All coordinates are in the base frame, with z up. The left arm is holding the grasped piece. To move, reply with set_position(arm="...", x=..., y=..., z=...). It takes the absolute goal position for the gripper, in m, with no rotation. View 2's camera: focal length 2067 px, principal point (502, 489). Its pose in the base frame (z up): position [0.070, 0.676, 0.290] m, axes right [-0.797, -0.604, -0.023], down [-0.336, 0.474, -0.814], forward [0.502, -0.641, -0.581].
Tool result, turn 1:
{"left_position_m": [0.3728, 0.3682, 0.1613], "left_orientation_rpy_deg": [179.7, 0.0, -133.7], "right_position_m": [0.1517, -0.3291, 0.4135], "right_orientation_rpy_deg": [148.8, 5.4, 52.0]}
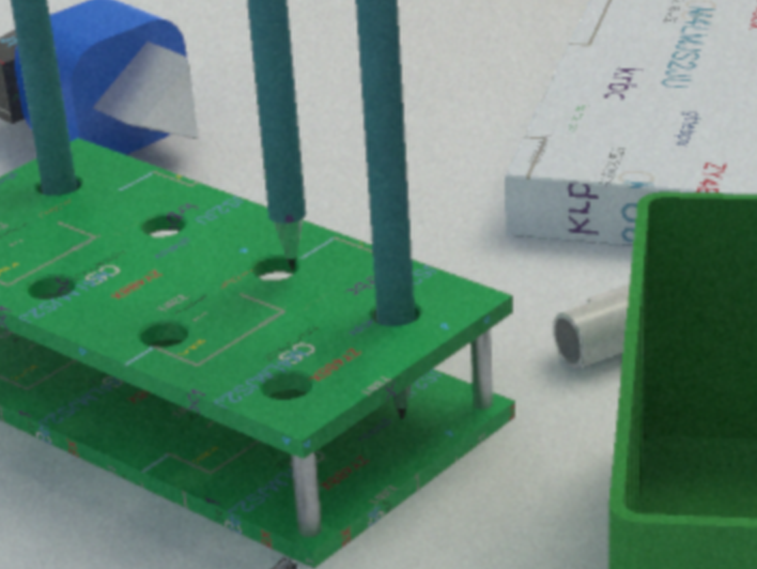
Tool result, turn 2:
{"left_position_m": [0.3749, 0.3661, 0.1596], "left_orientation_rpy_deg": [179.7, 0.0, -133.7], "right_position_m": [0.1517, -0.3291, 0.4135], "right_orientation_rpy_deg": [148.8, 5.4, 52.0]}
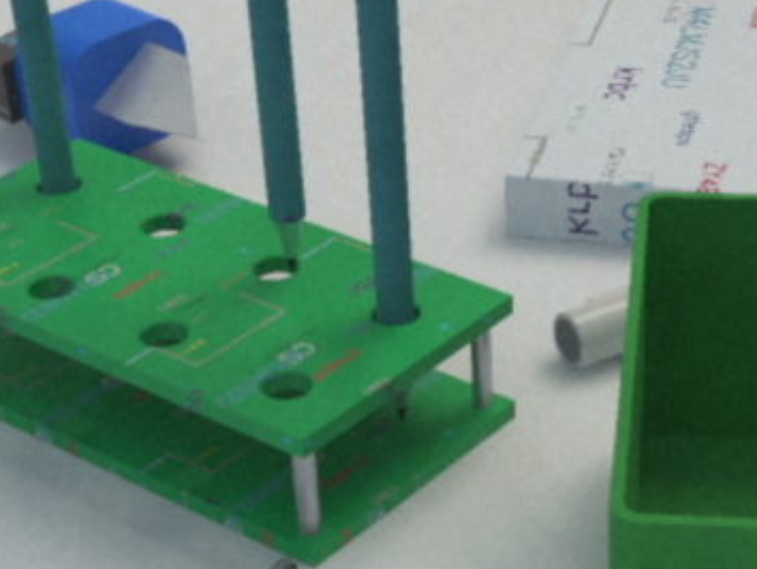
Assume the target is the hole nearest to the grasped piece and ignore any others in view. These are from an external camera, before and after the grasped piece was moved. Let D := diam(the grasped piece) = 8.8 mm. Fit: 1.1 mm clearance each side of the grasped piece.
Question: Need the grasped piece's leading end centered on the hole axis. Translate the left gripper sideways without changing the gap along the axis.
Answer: set_position(arm="left", x=0.3795, y=0.3673, z=0.1596)
